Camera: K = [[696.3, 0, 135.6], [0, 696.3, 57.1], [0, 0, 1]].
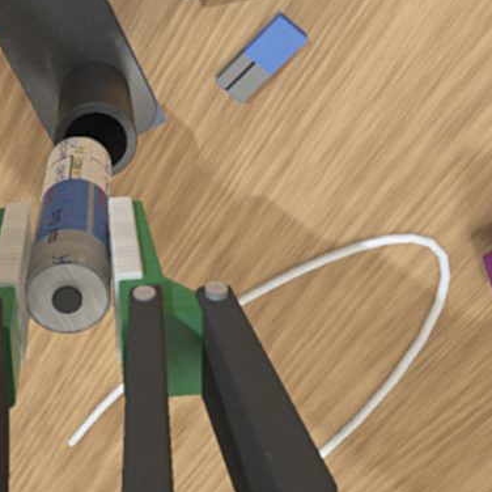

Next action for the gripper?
Shift the held battery 5.3 mm right and 2.9 mm toward the camera. Then guide it straight in.
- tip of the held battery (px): [79, 165]
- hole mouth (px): [95, 142]
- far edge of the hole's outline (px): [94, 171]
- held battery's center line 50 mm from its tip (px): [71, 250]
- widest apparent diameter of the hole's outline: 65 px
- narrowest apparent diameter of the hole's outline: 59 px
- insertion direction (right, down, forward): [-0.06, -0.29, 0.96]
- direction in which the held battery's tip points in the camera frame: [-0.04, -0.30, 0.95]
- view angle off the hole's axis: 24°
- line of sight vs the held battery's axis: 27°
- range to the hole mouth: 24.6 cm
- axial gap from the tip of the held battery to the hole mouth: 12.7 mm
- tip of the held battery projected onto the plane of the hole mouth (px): [80, 149]
